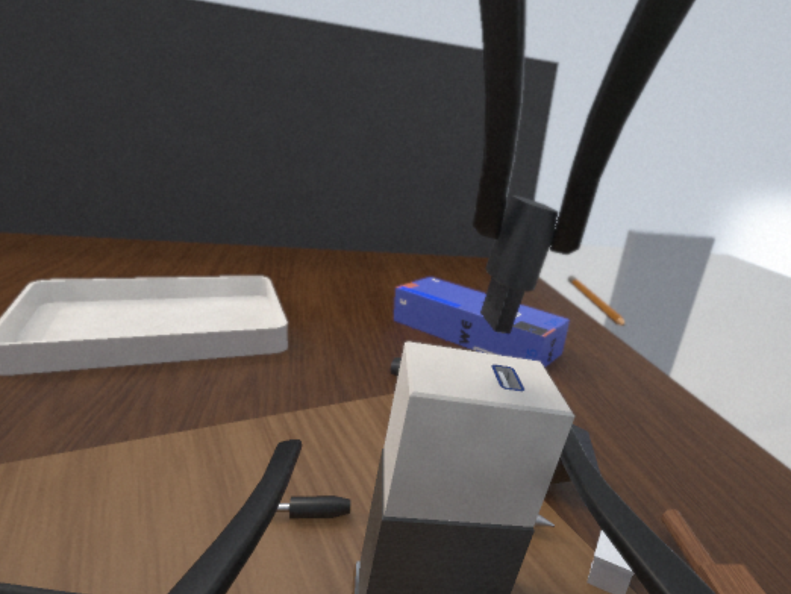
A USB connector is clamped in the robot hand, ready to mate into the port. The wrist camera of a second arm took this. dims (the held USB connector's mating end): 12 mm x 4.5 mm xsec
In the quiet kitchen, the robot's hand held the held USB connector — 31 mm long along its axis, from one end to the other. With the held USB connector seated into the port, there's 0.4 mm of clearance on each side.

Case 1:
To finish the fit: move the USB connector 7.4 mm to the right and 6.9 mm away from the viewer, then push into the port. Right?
Not yet. Tilt the USB connector's tail end 3° to the left, pivoting on its tip. Twist it 8° clockwise, as seen from its tail end. Then make that move, and push it straight in.
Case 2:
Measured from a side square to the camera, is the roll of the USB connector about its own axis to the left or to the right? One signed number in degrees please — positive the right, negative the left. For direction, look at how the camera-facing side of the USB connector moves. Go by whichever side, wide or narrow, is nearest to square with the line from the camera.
26
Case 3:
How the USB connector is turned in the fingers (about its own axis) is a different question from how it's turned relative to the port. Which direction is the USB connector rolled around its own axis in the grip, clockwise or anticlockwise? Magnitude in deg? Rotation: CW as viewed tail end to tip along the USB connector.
28° anticlockwise
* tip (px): [494, 323]
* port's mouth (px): [507, 377]
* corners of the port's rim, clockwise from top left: [494, 366], [511, 368], [521, 389], [503, 387]
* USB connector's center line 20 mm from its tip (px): [519, 249]
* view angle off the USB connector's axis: 72°
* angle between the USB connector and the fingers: 15°
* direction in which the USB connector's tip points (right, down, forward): [-0.27, 0.88, 0.39]
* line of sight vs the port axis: 65°
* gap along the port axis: 16.9 mm
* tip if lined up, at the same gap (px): [523, 323]
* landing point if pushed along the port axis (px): [479, 380]
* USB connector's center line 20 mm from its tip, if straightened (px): [515, 248]
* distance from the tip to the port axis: 10.1 mm
